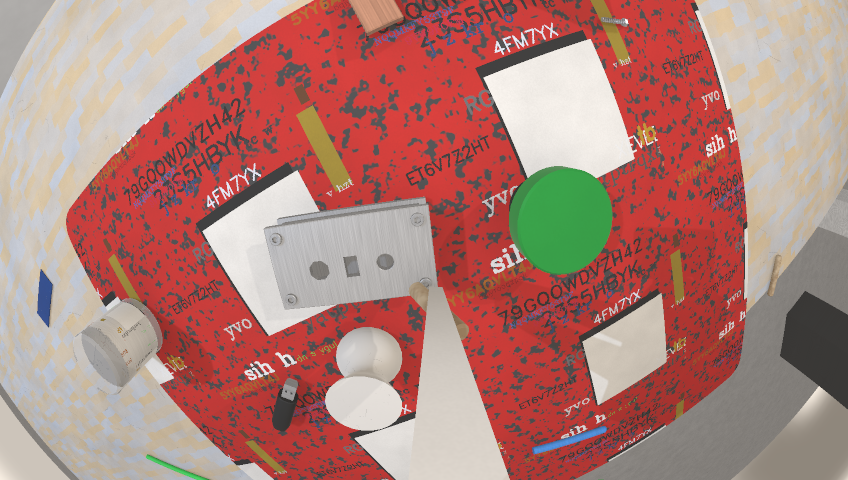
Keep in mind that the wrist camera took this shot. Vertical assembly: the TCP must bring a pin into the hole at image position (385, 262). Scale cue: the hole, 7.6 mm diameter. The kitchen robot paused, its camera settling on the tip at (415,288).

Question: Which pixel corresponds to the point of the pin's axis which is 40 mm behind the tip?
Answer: (459,332)
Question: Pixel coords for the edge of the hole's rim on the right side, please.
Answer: (393,262)
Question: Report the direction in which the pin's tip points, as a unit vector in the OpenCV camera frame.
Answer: [-0.41, -0.26, 0.87]
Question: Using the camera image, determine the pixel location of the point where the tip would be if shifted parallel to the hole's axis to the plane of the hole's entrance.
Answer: (415,284)
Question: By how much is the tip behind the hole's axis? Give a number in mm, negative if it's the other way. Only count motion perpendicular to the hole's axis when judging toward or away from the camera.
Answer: 11.0
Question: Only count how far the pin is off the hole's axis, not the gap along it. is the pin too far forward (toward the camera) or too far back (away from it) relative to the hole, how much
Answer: too far back, 11.0 mm
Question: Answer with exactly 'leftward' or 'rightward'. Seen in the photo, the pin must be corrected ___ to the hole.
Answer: leftward
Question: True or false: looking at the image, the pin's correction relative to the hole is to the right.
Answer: False
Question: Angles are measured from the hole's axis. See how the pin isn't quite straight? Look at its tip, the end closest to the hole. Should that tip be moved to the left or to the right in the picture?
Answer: Right
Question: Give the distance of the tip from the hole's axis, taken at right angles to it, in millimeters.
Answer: 17.4 mm
